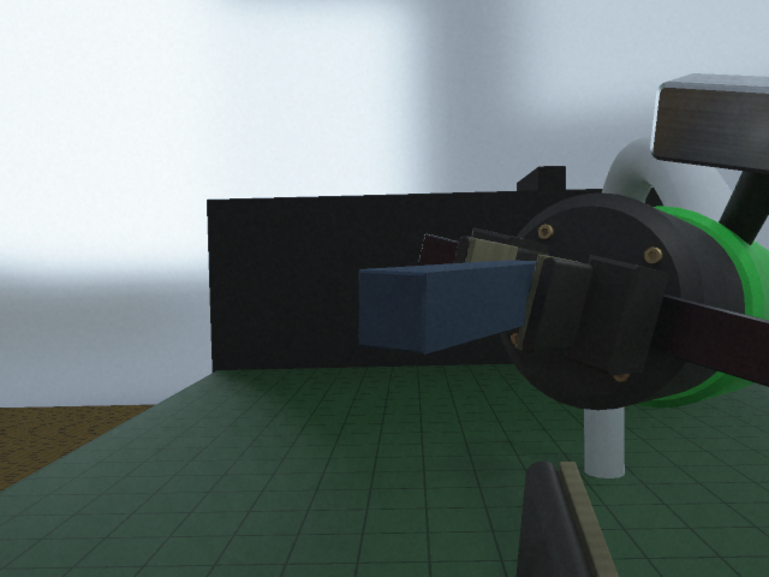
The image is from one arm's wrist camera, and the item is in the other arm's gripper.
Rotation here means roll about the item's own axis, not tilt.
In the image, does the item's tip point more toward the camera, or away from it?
toward
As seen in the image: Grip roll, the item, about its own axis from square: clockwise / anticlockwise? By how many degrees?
anticlockwise, 10.9°
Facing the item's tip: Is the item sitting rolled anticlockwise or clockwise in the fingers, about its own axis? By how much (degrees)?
anticlockwise, 10.9°
